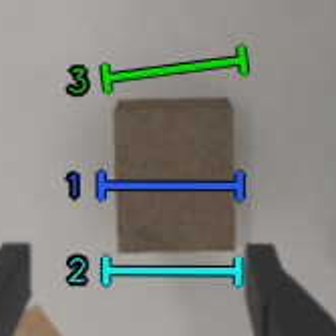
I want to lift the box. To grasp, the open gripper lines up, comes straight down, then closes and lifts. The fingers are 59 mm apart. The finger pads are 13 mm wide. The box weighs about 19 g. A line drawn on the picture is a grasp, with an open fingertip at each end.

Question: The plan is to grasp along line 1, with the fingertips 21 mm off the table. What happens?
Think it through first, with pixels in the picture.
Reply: Open fingertips: [101, 185] and [239, 185]
Way in: clear.
The fingers overlap it by 4 mm from their tips.
Width at the pads: 49 mm
Once gripped, the pads press on it head-on.
Weight: about 19 g
Center of mass: [174, 172], 3 mm horizontally from the middle of where it's gripped
The pads can hold that.
Answer: It's held firmly, and lifts cleanly.
